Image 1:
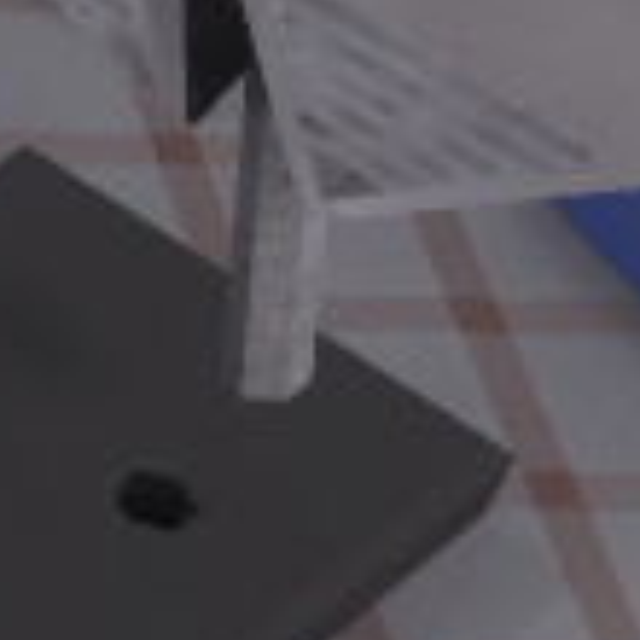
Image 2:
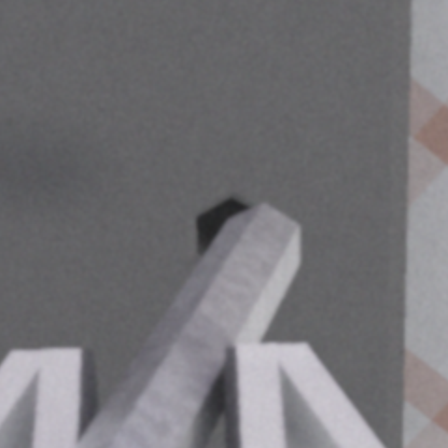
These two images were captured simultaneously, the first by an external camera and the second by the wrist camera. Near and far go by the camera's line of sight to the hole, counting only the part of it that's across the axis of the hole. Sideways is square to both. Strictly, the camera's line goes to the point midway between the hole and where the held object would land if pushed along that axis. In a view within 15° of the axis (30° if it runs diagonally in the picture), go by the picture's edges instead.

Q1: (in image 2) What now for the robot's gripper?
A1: Swing the held item's back end 15.9° to the right, pivoting on its tip. Shift the held item 2.4 mm to the left and 3.9 mm further from the camera. Then push it straight in.
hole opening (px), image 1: (156, 494)
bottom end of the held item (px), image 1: (265, 381)
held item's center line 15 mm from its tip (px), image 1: (281, 203)
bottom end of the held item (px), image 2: (265, 239)
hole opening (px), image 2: (231, 237)
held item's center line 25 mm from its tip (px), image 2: (160, 417)
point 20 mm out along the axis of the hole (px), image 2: (242, 358)
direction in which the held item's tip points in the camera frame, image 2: [0.26, -0.29, 0.92]
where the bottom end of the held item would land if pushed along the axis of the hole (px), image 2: (257, 185)
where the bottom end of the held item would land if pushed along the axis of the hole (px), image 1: (215, 482)
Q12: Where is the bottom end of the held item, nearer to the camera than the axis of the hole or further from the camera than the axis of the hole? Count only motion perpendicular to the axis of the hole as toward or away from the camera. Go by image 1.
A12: further
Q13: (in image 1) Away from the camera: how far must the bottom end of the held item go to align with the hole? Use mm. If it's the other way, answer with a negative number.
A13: -3.3
